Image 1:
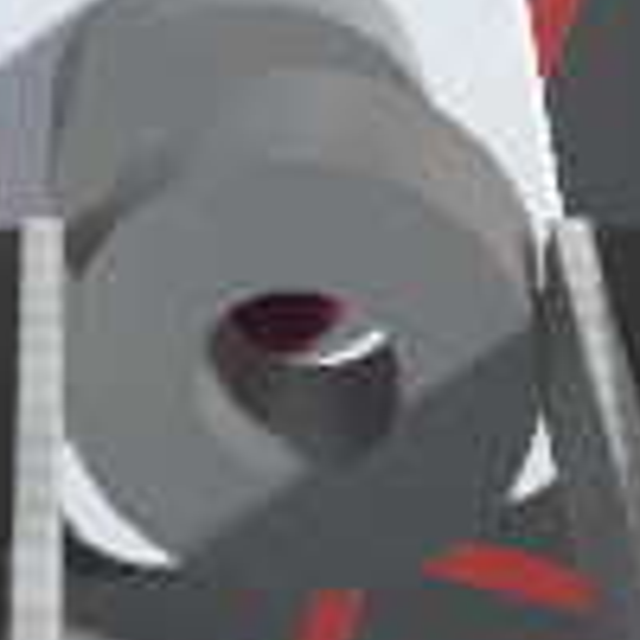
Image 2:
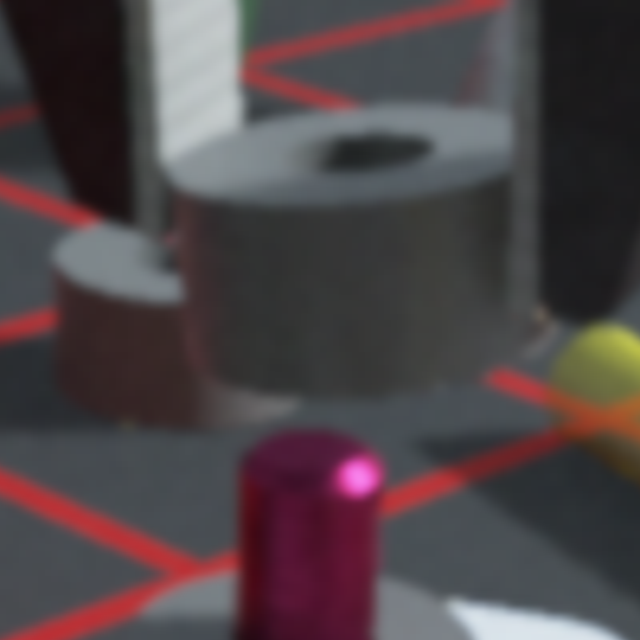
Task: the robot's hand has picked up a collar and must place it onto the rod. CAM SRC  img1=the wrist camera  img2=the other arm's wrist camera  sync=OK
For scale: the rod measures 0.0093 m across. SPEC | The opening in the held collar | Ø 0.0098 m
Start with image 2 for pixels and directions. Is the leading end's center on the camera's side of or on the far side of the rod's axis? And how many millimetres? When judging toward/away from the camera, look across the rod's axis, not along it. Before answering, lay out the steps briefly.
Image 2: leading end at (371, 342), rod at (312, 449)
Image 1: leading end at (313, 278), rod at (264, 290)
Let g be the gap along the axis, d the offset away from image 2's camera, and s the offset to the right in image 2
s ≈ 3.4 mm
In image 2 it looks 6.8 mm out along the axis: 0.92 g + 0.39 d = 6.8
In image 1 it looks -0.3 mm out along the axis: 0.42 g - 0.86 d - 0.28 s = -0.3
Solving: g = 6.4 mm, d = 2.4 mm
=> 2.4 mm to the far side
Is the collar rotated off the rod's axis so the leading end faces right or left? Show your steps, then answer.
Leading end at (371, 342)
10 mm back along its center line: (358, 184)
If it were straight, that would be at (379, 186)
The difference has a component of 20.9 px left
At about 16.38 px/mm, that's 20.9 / 16.38 = 1.3 mm
Its rear end leans asin(1.3 / 10) = 7° that way, so its leading end points right
=> right
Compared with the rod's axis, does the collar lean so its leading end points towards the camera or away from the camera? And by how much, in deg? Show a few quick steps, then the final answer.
Leading end at (371, 342)
10 mm back along its center line: (358, 184)
If it were straight, that would be at (379, 186)
The difference has a component of 2.9 px away from the camera
At about 5.15 px/mm, that's 2.9 / 5.15 = 0.6 mm
Its rear end leans asin(0.6 / 10) = 3° that way, so its leading end points towards the camera
=> 3 deg towards
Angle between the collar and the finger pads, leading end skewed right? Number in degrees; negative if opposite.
8
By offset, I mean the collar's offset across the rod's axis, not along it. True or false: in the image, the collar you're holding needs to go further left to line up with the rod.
True
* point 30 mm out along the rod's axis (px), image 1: (305, 574)
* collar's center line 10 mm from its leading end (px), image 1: (300, 365)
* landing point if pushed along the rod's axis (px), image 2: (367, 438)
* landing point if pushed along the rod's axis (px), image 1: (304, 228)
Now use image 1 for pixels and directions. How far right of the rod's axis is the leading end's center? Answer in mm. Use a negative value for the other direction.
2.6
